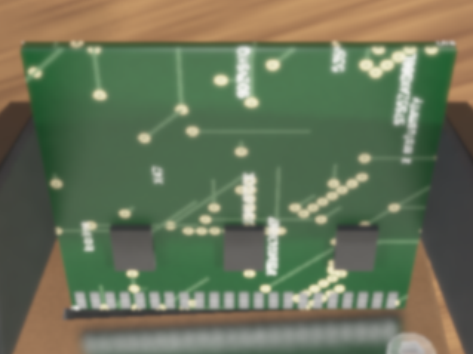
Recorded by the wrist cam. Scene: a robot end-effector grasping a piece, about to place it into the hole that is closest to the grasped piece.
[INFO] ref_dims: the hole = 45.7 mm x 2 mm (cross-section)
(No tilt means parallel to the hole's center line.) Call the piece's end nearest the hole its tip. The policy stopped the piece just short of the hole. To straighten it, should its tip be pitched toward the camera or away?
Its tip should be pitched toward the camera.

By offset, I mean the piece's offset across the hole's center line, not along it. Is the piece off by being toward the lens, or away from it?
Toward the lens, 1.4 mm.

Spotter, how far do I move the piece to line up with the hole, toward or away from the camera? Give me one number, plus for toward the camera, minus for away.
-1.4 mm

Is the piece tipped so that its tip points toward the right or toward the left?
Its tip points toward the left.

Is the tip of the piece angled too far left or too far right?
Too far left

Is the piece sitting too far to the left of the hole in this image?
No

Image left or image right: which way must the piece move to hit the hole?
Image left

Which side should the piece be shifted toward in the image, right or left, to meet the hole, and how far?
Left, 1.7 mm
